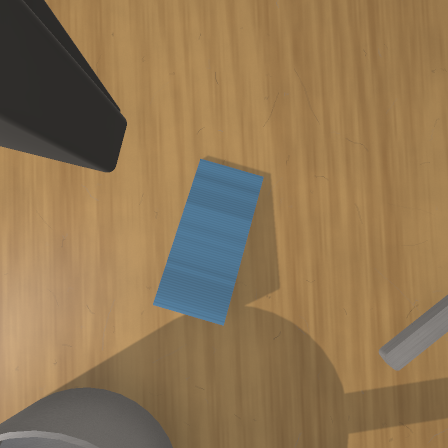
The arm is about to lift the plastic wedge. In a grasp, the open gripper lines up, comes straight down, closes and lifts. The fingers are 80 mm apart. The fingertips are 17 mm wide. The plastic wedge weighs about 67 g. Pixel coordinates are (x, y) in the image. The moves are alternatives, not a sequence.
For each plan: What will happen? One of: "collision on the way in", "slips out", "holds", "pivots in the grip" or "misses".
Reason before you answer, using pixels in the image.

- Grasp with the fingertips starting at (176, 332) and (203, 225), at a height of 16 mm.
Way in: clear.
The fingers overlap it by 5 mm from their tips.
They meet a corner or a slope.
That's too steep for friction to hold.
Answer: slips out

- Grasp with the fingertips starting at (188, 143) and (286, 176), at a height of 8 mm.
Way in: clear.
Between the pads: nothing. They close 5 mm short of it.
Answer: misses

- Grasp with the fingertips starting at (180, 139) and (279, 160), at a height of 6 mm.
Way in: clear.
Between the pads: nothing. They close 19 mm to the side of it.
Answer: misses

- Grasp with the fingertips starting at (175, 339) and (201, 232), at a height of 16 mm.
Way in: clear.
The fingers overlap it by 5 mm from their tips.
They meet a corner or a slope.
That's too steep for friction to hold.
Answer: slips out

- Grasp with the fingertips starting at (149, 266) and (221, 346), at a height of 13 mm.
Way in: clear.
The fingers overlap it by 9 mm from their tips.
They meet a corner or a slope.
That's too steep for friction to hold.
Answer: slips out

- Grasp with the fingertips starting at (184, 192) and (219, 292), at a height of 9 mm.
Way in: a finger hits the plastic wedge at (211, 310).
Answer: collision on the way in
